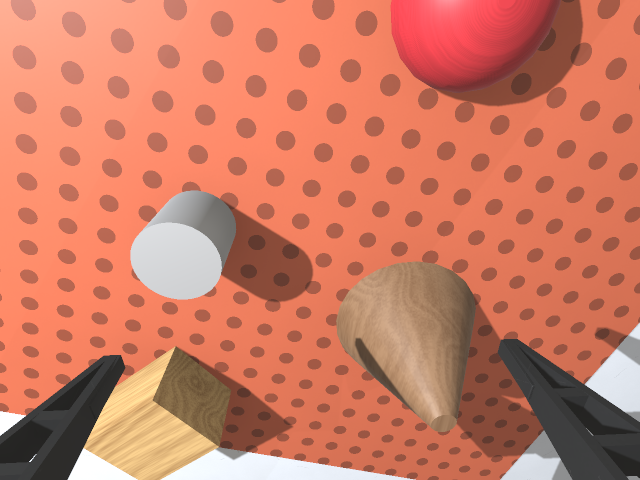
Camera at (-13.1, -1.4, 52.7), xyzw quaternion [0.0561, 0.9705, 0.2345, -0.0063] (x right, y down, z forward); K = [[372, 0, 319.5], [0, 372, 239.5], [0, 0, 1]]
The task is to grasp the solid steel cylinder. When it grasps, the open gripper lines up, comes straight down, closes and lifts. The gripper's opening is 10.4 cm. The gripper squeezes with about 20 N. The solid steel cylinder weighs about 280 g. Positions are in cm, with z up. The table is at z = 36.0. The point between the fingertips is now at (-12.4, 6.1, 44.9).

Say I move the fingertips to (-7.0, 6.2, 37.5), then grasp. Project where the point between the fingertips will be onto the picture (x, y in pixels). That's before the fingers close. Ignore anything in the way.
(194, 250)

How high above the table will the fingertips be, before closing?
1.5 cm

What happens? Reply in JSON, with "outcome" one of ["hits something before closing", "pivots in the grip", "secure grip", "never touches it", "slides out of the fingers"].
{"outcome": "secure grip"}

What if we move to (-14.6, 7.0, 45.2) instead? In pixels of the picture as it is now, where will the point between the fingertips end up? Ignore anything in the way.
(394, 376)

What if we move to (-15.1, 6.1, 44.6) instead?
(408, 335)
